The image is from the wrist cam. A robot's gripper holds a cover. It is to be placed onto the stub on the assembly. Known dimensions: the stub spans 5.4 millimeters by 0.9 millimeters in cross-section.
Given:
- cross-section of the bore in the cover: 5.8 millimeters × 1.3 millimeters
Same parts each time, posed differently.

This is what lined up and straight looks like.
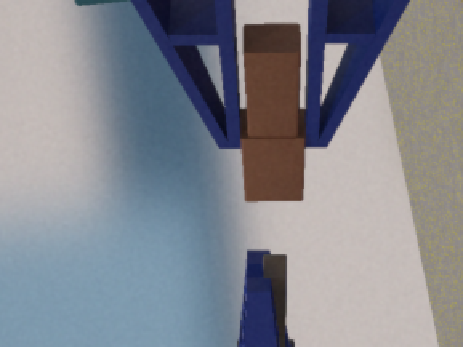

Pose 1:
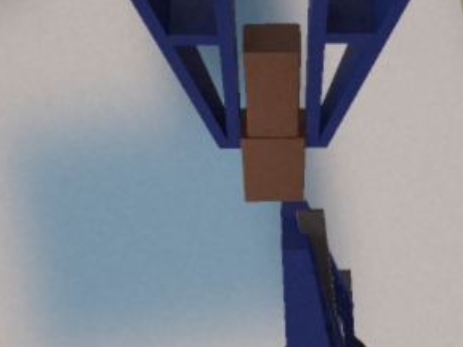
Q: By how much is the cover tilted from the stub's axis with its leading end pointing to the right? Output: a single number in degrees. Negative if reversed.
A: -6

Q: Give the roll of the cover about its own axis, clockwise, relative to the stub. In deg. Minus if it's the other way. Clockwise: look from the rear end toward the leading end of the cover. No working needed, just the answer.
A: 0

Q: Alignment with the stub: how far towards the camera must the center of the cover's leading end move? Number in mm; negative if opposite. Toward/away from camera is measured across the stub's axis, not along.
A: 5.4

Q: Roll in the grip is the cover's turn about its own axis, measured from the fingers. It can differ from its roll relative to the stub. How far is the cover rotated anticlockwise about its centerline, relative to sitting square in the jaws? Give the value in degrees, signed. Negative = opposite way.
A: 0

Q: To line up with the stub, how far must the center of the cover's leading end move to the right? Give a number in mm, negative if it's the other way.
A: 6.0

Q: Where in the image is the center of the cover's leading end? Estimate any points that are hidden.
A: (273, 187)

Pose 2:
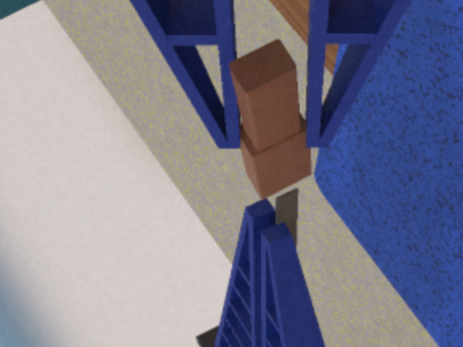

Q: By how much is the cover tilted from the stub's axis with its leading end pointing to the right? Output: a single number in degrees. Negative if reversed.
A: 3

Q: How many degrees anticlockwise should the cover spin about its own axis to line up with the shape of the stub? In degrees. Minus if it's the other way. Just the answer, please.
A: 1

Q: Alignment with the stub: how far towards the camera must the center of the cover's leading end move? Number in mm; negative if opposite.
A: -3.7

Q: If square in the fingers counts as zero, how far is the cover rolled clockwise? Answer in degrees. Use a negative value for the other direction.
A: -27

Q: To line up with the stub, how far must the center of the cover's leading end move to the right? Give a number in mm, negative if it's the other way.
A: 1.6

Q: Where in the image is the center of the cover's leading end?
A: (279, 173)

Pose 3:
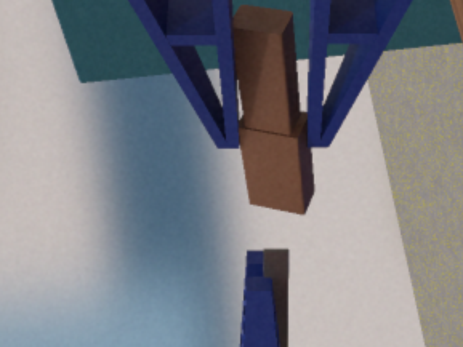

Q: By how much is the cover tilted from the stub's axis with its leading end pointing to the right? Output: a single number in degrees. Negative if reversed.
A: 5

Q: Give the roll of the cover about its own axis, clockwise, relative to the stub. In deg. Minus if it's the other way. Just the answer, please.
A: 20

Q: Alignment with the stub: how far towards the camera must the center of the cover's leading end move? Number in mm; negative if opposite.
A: 0.1

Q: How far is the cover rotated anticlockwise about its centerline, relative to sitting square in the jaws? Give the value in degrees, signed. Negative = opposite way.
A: -20

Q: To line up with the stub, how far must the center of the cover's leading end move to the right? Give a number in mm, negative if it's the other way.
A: -1.3

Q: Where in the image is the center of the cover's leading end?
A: (282, 197)
